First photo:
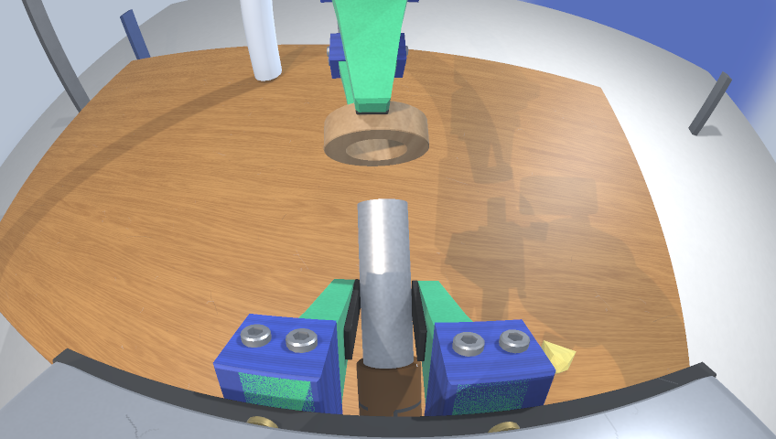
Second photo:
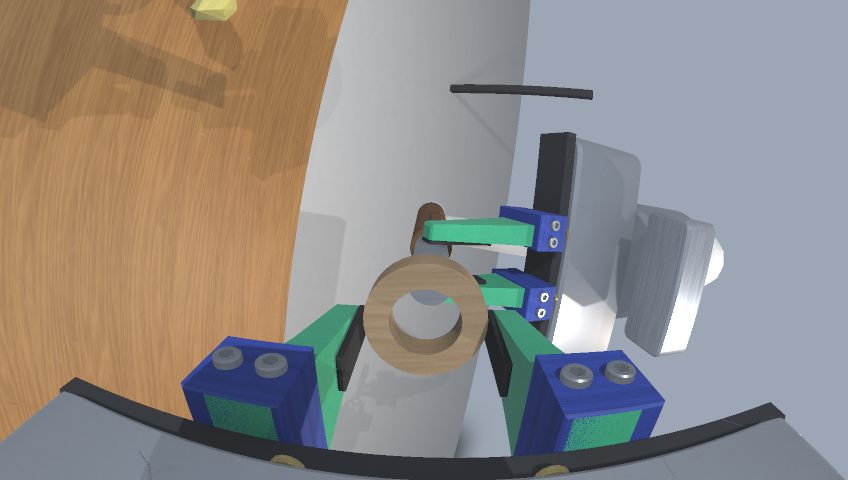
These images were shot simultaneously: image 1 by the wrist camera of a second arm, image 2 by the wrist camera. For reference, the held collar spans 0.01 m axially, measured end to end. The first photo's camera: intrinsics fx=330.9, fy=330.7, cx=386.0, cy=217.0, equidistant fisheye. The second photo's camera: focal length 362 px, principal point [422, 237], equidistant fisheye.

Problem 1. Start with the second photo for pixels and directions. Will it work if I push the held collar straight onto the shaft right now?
Yes. It's lined up and straight, so push it straight on.
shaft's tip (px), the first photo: [382, 203]
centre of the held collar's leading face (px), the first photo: [376, 150]
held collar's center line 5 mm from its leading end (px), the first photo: [376, 137]
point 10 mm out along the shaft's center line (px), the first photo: [381, 174]
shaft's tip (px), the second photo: [430, 284]
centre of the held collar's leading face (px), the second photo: [426, 309]
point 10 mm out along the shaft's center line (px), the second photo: [430, 295]
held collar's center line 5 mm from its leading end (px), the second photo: [425, 316]
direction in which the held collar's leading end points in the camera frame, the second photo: [0.03, -0.22, 0.97]
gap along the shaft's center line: 19.2 mm
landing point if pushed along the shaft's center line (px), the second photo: [426, 288]
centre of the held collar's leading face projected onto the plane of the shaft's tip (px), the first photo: [378, 204]
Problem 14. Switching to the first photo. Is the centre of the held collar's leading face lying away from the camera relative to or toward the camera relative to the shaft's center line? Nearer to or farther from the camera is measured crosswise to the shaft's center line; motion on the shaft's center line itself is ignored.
away
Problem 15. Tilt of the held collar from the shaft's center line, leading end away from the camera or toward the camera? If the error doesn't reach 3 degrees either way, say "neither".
neither
